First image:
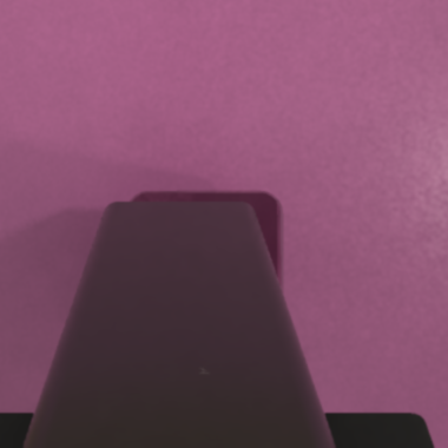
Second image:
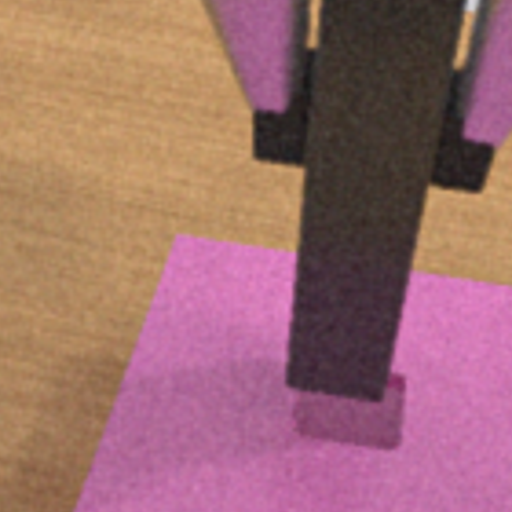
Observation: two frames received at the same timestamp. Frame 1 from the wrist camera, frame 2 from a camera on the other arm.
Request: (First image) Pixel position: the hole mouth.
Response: (204, 270)

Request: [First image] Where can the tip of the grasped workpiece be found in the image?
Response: (179, 275)

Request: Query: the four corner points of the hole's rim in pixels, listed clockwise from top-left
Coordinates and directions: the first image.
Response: (128, 193), (280, 192), (281, 348), (127, 348)

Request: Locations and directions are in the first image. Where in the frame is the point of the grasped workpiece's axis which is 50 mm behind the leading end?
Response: (179, 424)

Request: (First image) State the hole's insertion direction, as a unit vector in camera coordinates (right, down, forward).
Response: [0.00, 0.04, 1.00]

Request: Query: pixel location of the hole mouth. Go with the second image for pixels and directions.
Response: (350, 403)

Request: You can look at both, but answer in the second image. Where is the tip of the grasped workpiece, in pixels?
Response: (339, 361)

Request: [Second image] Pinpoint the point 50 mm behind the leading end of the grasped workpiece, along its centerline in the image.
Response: (364, 192)

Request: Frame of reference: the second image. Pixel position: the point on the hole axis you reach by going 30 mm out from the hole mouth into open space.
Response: (366, 311)

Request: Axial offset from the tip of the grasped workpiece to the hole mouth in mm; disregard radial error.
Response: 11.3 mm

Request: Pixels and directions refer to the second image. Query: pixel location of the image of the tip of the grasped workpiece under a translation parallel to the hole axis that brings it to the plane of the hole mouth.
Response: (334, 394)

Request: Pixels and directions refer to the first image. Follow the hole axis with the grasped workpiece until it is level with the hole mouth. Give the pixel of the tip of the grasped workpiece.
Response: (179, 258)

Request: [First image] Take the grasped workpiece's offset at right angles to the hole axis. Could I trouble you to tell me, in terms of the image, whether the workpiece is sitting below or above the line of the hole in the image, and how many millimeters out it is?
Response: Above, 1.9 mm

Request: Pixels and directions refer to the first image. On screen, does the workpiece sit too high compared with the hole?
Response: Yes

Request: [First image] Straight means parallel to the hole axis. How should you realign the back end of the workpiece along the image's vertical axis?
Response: Tilt it up

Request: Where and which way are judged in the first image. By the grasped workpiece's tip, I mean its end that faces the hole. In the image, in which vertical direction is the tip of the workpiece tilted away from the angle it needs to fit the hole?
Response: Up

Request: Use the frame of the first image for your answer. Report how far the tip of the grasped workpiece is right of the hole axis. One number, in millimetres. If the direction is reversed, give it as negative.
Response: -4.2

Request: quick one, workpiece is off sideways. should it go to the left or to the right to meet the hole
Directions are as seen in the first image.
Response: to the right

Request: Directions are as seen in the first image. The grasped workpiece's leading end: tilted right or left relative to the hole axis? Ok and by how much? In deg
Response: 0°

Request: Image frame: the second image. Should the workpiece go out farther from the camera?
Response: No

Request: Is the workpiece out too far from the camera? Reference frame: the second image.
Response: Yes
